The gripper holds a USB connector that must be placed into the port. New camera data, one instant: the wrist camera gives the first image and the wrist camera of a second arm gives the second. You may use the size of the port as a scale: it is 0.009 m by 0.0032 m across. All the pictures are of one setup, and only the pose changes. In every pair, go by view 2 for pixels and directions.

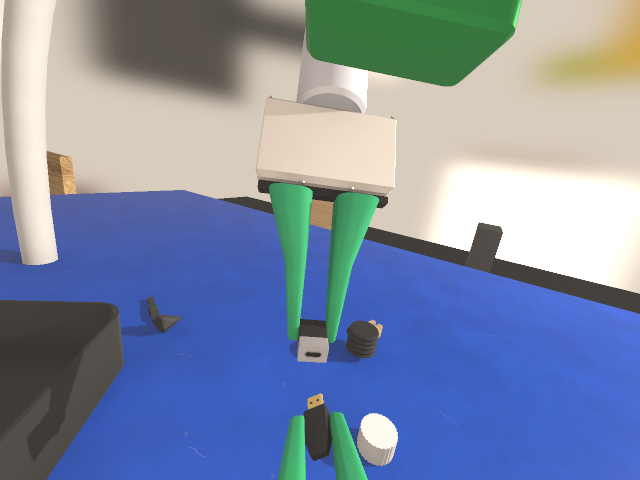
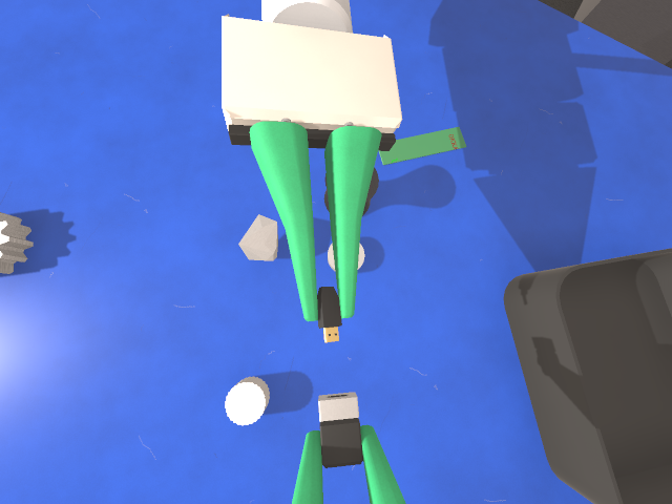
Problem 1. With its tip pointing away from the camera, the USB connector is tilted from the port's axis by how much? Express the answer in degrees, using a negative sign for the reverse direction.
0
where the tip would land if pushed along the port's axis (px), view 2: (336, 394)
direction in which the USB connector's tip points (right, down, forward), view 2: [0.11, 0.96, -0.27]

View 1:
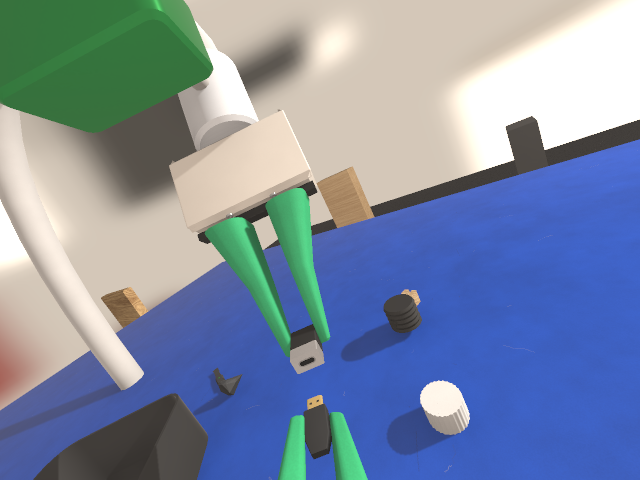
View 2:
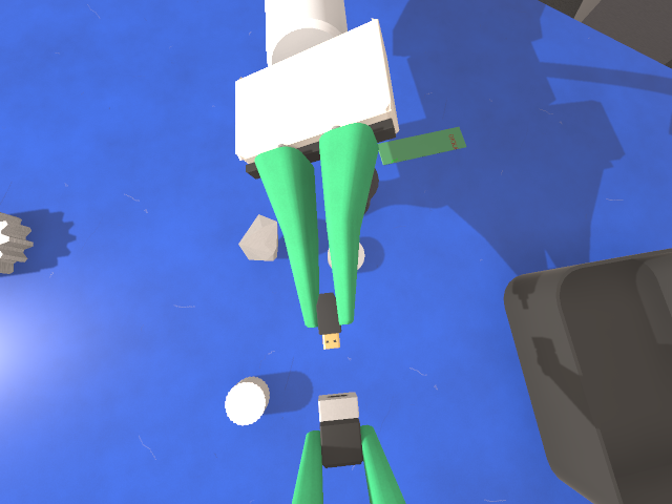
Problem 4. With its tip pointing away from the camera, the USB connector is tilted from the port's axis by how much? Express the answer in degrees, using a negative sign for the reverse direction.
0
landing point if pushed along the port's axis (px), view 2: (335, 393)
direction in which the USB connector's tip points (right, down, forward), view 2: [0.11, 0.96, -0.27]

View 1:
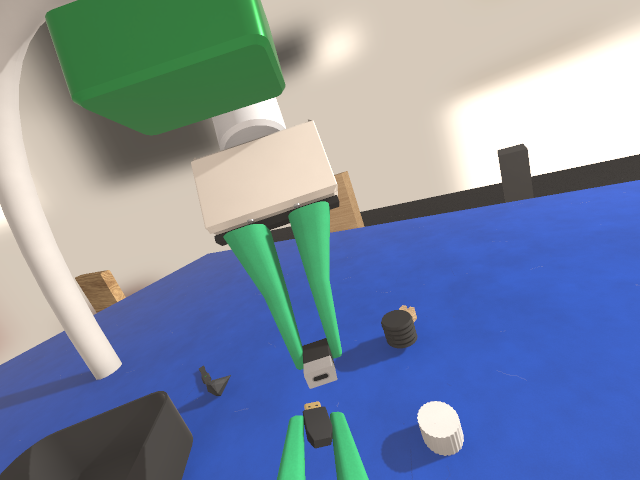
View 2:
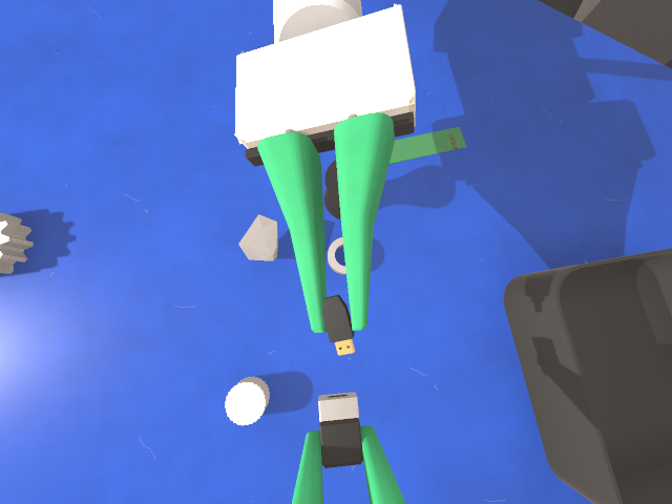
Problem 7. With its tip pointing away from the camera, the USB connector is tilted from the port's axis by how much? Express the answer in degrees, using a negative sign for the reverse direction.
17
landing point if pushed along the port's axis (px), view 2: (350, 396)
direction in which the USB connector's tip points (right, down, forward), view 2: [0.26, 0.96, 0.03]

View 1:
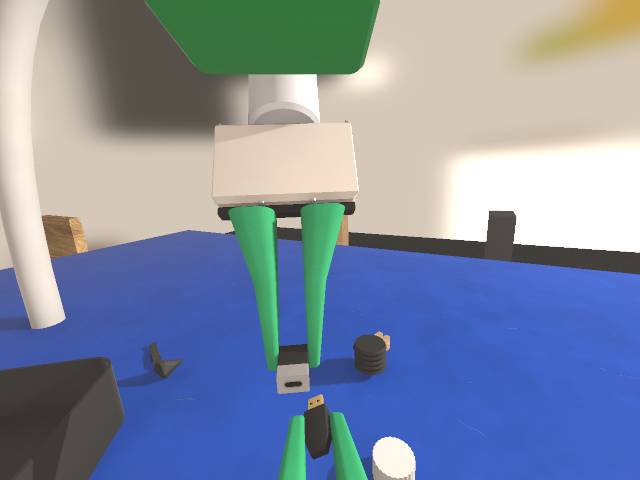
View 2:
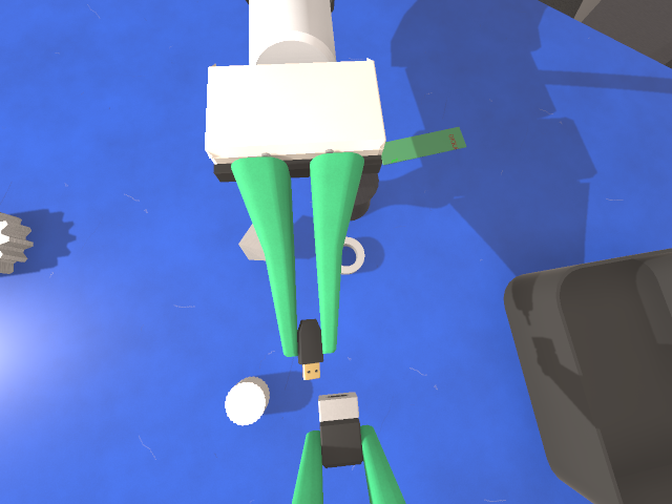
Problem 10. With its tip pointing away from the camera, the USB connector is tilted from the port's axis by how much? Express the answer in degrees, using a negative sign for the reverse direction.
0
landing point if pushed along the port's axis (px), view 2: (313, 397)
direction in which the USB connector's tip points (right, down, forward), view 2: [0.08, 0.96, -0.27]
